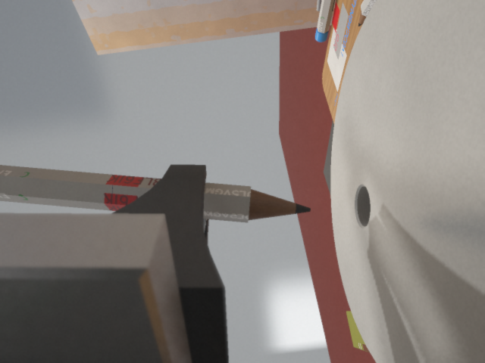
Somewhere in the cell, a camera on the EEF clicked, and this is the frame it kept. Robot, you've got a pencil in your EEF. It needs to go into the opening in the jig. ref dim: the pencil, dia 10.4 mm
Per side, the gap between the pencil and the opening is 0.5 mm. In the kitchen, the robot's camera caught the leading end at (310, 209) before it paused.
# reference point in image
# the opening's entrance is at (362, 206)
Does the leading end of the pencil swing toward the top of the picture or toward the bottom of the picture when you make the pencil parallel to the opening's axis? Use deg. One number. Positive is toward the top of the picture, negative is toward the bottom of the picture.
5
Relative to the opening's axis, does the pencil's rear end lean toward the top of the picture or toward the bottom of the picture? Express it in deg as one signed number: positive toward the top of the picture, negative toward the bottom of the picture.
5
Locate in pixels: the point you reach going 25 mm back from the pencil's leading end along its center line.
(222, 202)
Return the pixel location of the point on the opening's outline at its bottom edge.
(362, 226)
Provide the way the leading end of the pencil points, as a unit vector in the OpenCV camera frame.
[1.00, 0.09, -0.02]
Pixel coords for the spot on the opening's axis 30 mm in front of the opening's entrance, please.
(256, 206)
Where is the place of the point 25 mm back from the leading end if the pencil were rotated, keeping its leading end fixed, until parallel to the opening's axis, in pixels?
(221, 209)
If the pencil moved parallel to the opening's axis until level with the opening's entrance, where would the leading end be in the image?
(363, 209)
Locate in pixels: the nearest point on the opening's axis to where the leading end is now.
(309, 206)
